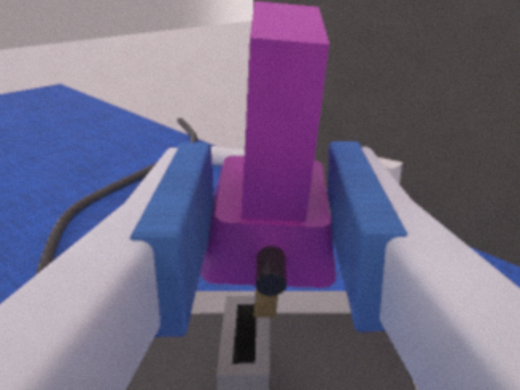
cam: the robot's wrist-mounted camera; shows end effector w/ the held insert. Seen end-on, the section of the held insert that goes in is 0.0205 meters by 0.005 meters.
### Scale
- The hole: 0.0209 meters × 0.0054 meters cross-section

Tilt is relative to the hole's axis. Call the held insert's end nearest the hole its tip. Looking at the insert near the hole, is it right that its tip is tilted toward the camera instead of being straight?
No
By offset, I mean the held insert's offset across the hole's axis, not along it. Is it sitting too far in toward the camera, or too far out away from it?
Too far out away from it
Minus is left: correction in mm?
-5 mm
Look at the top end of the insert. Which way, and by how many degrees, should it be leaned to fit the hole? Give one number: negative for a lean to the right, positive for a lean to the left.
+3°
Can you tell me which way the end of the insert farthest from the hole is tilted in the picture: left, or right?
Right
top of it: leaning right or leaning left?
right
